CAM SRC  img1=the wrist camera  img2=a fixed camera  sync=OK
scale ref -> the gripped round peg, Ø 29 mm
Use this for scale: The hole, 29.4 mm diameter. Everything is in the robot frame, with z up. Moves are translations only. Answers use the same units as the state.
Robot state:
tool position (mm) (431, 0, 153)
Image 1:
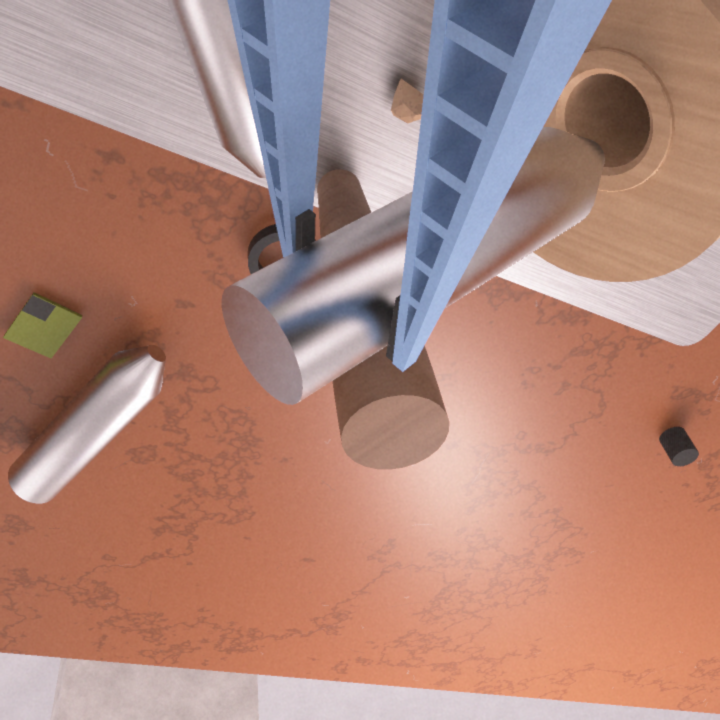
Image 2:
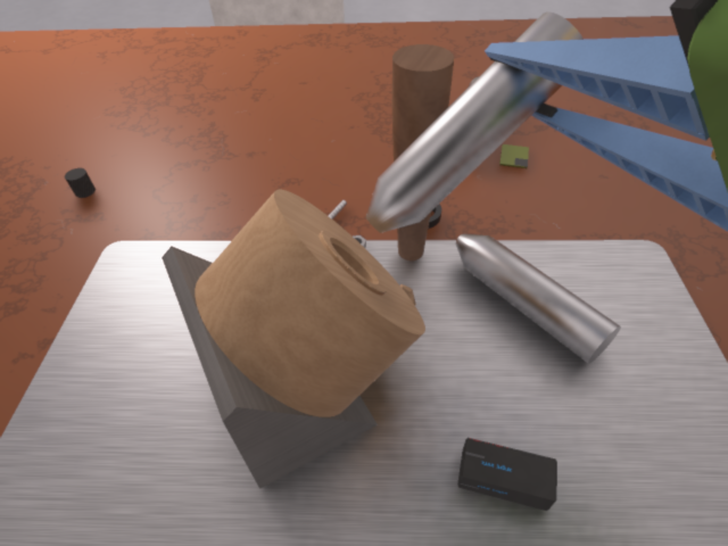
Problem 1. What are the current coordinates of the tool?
(431, 0, 153)
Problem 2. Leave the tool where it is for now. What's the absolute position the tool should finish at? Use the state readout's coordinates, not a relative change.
(431, 0, 153)
